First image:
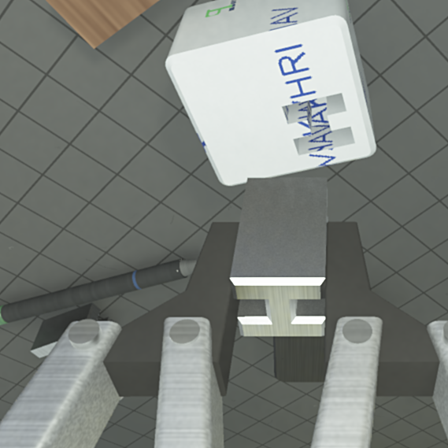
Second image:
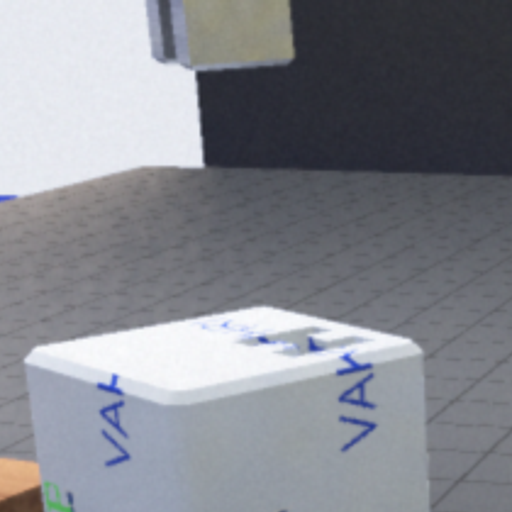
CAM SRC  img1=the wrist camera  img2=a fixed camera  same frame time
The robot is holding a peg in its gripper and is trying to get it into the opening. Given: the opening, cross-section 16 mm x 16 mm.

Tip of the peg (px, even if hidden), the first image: [289, 204]
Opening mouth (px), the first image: [319, 125]
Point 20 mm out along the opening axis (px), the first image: [320, 171]
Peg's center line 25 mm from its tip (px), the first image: [281, 298]
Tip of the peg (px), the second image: [223, 63]
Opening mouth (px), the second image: [303, 340]
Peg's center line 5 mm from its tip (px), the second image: [219, 28]
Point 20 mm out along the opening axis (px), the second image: [293, 209]
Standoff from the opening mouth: 40.8 mm
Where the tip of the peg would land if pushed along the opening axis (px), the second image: [246, 337]
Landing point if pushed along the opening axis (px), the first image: [294, 101]
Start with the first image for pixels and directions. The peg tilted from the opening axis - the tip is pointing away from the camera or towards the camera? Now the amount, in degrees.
Towards, 1°
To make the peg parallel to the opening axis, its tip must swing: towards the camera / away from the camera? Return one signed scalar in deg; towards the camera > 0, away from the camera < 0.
-1
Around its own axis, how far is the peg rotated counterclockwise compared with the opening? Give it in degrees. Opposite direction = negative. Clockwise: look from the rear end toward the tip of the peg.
-13
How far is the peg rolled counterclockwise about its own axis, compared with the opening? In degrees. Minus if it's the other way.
-13
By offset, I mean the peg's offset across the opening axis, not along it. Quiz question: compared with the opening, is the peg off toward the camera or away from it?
Toward it
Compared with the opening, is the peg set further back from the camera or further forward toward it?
Further forward
